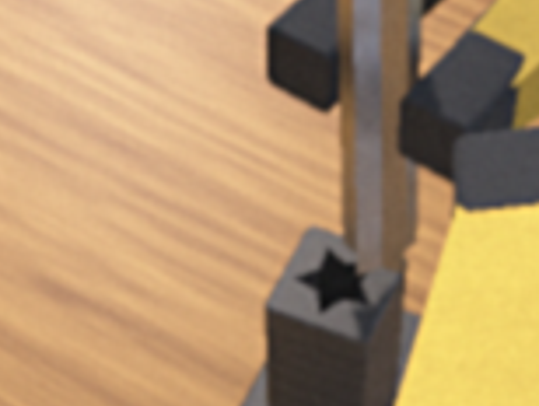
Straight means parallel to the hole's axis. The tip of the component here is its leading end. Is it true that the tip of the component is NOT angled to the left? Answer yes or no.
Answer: yes
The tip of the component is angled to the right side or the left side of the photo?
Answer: It is angled to the right side.
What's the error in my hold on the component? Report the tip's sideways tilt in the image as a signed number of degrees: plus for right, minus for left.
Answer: 2°
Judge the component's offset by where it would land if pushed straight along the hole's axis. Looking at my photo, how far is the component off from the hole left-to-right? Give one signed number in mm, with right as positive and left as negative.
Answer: +5.5 mm
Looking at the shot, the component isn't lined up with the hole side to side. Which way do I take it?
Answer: Left
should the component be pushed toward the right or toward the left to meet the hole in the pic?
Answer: toward the left
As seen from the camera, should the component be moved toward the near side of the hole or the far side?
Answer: near
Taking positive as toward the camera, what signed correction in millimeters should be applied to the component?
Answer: +1.1 mm
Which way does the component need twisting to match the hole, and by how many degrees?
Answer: Counterclockwise, 13°
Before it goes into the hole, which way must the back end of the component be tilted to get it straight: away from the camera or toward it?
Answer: The back end must be tilted 6° toward the camera.
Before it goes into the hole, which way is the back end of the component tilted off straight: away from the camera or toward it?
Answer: The back end is tilted 6° away from the camera.
